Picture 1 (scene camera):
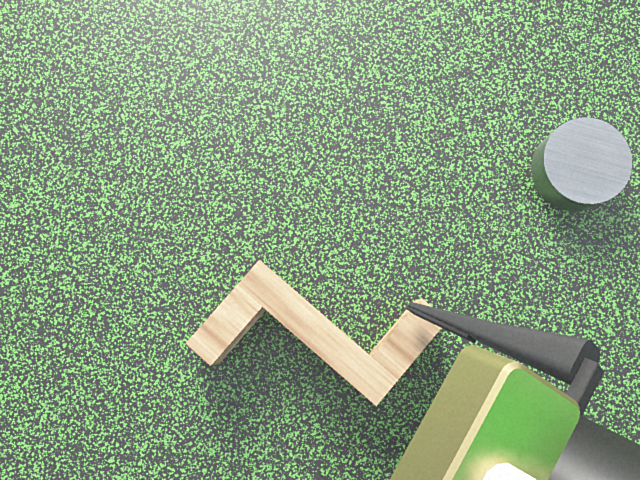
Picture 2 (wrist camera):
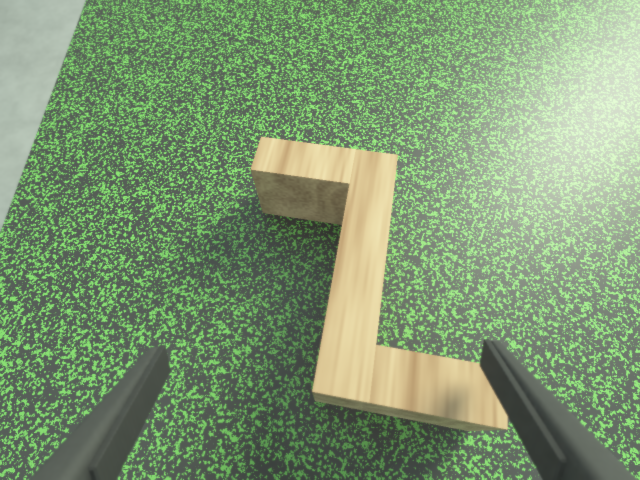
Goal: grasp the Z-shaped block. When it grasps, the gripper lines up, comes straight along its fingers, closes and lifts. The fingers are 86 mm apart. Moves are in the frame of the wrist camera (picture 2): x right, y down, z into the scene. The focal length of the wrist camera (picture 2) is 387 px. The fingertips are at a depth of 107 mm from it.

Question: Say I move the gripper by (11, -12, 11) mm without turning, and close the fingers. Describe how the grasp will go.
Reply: The fingers miss it, and close on air.
